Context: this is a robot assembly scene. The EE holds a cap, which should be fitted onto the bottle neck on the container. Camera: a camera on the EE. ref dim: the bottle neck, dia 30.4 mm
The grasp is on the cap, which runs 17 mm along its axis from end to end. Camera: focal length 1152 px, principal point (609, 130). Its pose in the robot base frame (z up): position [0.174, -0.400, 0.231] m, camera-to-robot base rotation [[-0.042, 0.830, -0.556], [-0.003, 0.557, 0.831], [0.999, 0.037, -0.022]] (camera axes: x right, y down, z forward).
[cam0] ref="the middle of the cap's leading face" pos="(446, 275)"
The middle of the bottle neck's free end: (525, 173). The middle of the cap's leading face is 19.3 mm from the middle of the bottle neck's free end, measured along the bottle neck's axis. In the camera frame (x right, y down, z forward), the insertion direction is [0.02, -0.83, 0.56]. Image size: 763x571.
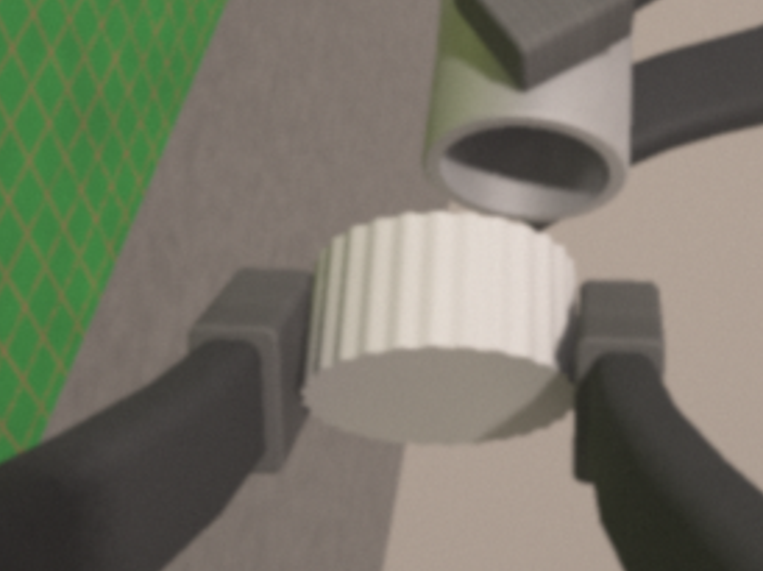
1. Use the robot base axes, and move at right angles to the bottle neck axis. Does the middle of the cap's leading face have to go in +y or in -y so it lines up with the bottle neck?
+y

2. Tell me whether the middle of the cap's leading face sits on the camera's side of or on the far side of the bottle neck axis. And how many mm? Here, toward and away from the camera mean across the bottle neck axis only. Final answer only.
3.6 mm to the camera's side

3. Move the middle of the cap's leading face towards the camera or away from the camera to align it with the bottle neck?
away

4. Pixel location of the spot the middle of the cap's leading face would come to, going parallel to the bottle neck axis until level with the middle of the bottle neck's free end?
(460, 154)

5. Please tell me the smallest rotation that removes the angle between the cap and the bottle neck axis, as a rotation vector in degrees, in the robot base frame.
[0, 4, 0]

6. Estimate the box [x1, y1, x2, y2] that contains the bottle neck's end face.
[425, 116, 624, 221]

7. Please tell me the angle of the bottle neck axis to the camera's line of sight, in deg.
58

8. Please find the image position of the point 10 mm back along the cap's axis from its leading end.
(444, 345)

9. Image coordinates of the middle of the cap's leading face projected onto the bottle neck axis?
(516, 292)

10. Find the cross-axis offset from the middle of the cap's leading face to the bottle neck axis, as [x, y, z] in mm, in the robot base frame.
[-0.2, 4.8, 9.0]

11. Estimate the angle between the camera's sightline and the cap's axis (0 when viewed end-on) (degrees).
64

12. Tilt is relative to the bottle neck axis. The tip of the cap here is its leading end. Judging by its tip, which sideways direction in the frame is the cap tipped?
Left

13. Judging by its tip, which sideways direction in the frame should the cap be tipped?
Right

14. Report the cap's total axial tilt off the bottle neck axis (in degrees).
4
